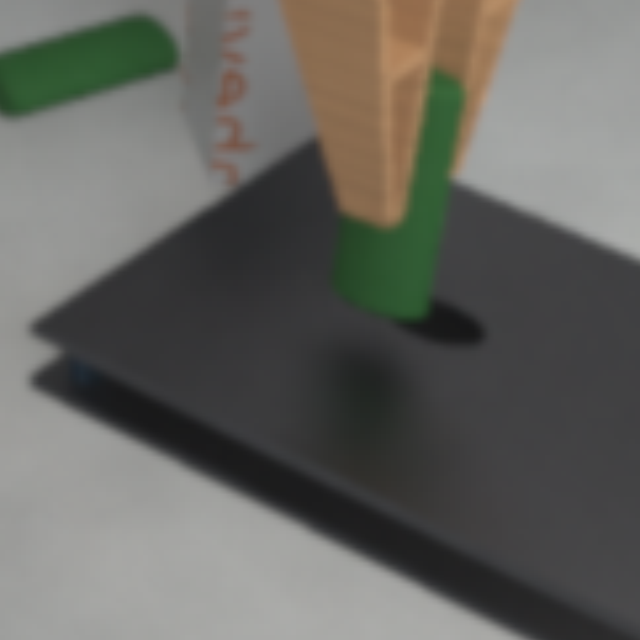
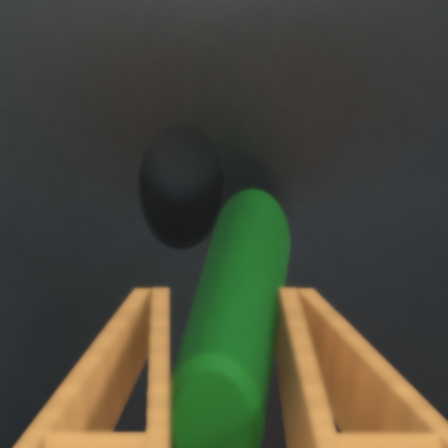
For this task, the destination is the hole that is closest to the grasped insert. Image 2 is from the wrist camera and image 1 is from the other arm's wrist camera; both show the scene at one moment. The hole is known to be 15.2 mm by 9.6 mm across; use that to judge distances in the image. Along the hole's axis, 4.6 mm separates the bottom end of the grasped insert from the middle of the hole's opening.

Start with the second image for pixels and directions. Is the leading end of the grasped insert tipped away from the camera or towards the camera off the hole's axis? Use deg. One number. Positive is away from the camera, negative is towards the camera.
-2
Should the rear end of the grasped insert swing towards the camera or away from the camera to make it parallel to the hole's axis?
Towards
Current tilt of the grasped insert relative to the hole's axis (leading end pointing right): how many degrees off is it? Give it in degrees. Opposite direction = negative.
9
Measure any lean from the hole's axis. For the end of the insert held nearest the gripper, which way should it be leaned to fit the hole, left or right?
right
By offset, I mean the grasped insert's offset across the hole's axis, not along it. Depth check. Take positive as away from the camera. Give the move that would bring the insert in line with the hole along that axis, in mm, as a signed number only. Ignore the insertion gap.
-4.7
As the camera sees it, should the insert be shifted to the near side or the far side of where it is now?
the near side
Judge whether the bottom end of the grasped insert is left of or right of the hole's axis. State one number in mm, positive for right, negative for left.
7.7
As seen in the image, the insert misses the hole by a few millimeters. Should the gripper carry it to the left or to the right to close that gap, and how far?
To the left, 7.7 mm
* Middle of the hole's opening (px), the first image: (433, 320)
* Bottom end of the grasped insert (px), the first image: (377, 303)
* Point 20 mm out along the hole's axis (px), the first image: (453, 188)
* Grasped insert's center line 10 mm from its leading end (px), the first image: (389, 232)
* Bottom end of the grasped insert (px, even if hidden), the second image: (252, 242)
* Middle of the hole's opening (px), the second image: (181, 189)
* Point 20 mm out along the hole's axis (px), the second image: (176, 275)
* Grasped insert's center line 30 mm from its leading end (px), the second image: (214, 417)
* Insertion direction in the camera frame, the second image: [0.05, -0.52, 0.86]
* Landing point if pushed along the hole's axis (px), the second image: (250, 224)
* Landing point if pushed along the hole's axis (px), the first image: (372, 333)
